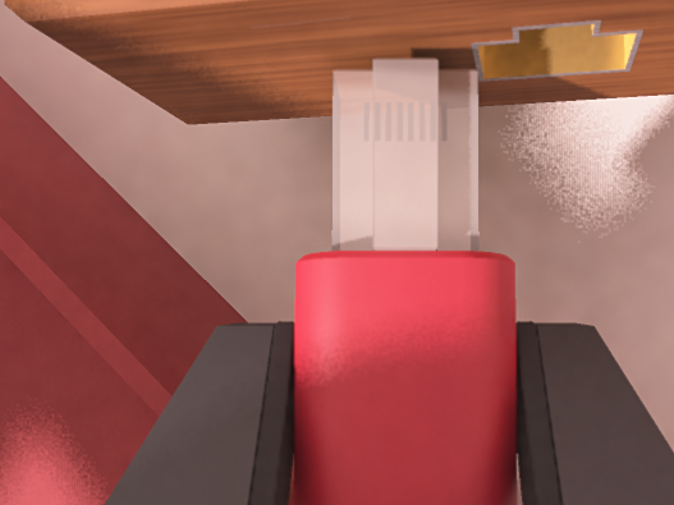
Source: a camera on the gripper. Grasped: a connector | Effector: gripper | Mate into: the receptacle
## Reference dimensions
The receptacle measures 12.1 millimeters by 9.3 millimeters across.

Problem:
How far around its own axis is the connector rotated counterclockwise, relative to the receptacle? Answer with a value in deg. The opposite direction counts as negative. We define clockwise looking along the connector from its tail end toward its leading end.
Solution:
-11
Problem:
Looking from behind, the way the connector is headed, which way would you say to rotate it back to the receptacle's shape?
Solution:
Counterclockwise.
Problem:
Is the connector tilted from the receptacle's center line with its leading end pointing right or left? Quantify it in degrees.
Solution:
0°
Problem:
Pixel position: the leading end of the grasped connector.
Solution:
(405, 83)
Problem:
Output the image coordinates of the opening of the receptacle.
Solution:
(554, 57)
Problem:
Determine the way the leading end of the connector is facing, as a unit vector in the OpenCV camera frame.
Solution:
[0.00, -1.00, 0.04]
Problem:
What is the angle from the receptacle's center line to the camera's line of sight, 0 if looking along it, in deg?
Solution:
68°
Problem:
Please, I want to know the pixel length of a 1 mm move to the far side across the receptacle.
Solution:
5.1
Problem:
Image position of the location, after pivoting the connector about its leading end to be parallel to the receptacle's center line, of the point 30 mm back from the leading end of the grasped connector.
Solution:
(405, 439)
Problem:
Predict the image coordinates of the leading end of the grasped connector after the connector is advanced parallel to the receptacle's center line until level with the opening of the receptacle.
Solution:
(405, 63)
